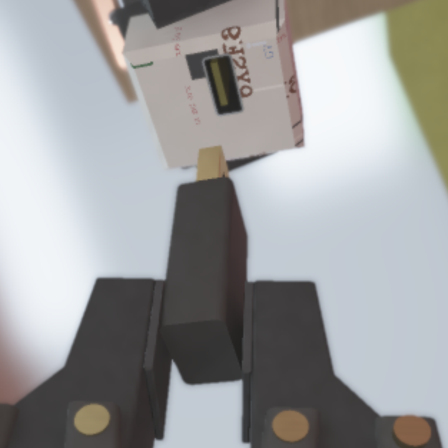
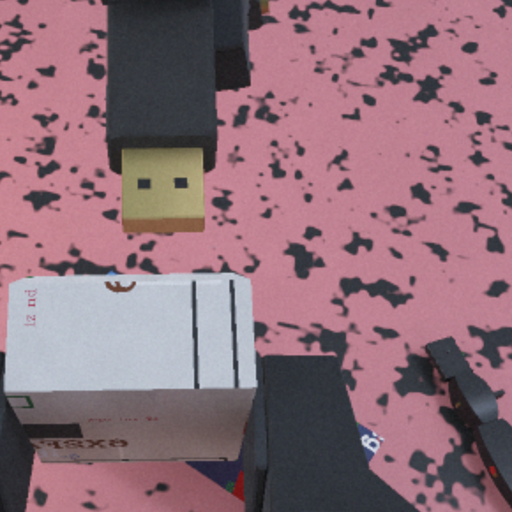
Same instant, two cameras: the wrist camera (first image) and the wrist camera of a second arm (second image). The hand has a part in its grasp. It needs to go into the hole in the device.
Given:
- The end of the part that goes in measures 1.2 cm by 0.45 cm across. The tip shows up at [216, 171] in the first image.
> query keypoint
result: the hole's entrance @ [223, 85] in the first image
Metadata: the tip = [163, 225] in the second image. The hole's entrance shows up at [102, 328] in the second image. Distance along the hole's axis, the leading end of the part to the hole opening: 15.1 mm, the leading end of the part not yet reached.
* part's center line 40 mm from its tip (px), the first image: [204, 329]
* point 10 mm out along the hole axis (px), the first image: [221, 115]
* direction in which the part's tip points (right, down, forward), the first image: [0.06, -0.77, 0.64]
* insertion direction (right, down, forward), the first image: [0.06, -0.77, 0.64]
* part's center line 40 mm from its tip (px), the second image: [159, 8]
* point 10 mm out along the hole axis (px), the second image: [103, 266]
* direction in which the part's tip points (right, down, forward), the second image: [0.02, 0.94, -0.34]
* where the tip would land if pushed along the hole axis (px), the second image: [165, 320]
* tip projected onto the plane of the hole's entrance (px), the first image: [220, 125]

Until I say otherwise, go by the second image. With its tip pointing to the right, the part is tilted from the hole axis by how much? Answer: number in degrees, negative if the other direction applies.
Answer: 0

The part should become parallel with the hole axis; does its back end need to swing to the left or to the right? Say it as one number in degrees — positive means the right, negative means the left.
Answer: 0

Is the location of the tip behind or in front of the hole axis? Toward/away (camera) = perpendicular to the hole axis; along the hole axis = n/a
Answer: in front

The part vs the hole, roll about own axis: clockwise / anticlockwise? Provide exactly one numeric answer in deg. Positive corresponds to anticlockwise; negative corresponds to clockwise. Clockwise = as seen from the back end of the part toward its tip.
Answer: 0

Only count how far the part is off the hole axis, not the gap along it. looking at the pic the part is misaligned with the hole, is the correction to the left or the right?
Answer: to the left

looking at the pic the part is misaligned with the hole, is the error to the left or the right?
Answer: to the right

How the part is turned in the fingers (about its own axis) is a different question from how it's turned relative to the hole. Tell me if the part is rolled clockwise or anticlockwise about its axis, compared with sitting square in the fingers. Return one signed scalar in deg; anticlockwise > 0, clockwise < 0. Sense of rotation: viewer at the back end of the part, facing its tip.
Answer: 12

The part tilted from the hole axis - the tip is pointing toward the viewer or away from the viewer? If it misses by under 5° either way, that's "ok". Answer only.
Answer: ok
